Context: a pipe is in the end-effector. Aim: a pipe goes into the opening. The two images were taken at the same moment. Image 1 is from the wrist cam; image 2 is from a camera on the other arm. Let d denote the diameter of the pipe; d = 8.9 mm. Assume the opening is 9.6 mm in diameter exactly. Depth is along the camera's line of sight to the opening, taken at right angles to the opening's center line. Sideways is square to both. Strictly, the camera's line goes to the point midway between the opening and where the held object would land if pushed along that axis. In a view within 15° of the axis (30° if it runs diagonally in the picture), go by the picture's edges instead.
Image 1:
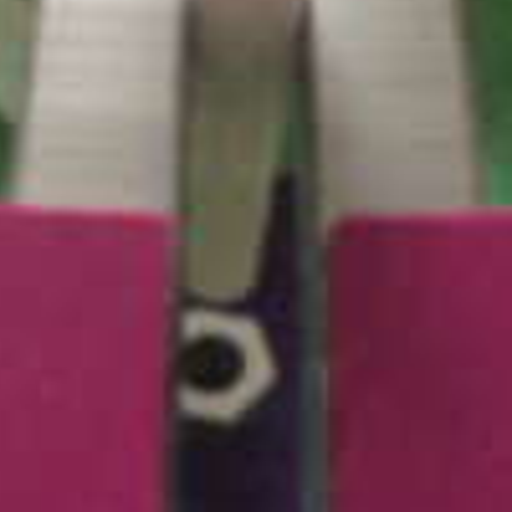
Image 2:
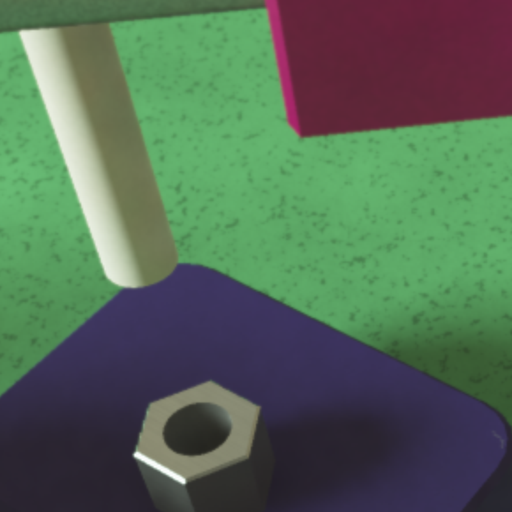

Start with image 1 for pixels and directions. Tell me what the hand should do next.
It's lined up and straight, so slide it straight in.
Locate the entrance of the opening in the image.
(210,363)
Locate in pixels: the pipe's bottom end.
(217,268)
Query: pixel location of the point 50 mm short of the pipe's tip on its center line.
(245,29)
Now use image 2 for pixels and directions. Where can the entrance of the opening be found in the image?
(197,428)
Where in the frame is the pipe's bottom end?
(141,261)
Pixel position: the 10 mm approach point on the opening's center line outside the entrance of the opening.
(181,382)
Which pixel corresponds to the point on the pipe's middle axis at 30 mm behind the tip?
(74,55)
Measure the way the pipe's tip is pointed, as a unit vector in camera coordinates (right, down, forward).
[0.01, 0.66, 0.75]
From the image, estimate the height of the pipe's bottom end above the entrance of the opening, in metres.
0.033 m
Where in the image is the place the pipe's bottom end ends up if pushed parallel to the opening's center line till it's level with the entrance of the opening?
(197,427)
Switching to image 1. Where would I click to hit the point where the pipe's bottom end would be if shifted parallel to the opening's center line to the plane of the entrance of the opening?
(212,364)
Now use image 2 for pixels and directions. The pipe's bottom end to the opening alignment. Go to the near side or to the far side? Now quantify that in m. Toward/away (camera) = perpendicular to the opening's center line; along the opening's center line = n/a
0.000 m
